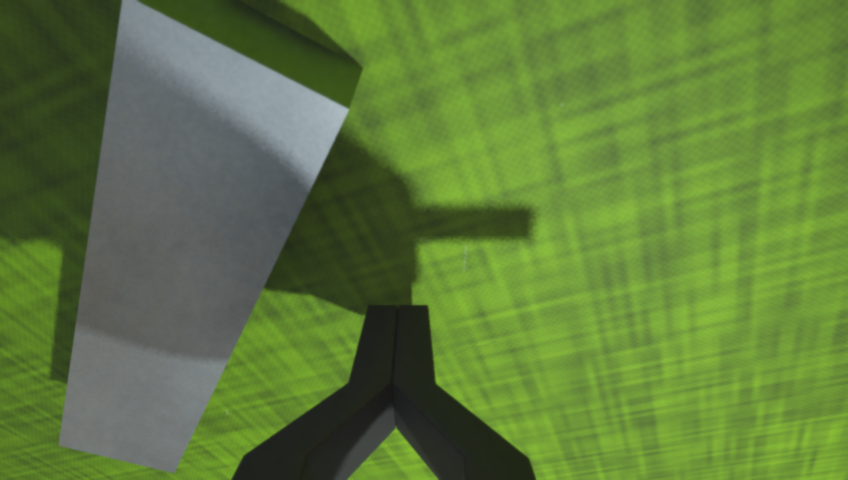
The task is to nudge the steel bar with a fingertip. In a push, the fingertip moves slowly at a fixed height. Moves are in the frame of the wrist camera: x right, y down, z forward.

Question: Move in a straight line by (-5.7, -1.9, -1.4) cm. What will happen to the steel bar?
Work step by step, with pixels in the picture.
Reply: The push goes from (399, 330) to (180, 269).
In the picture, it goes mostly left.
The center of mass is at (176, 298).
The push's line passes above the center of mass.
Pushing left, above the center of mass, turns it counterclockwise.
Answer: It slides, and turns counterclockwise by about 20° (seen from above).
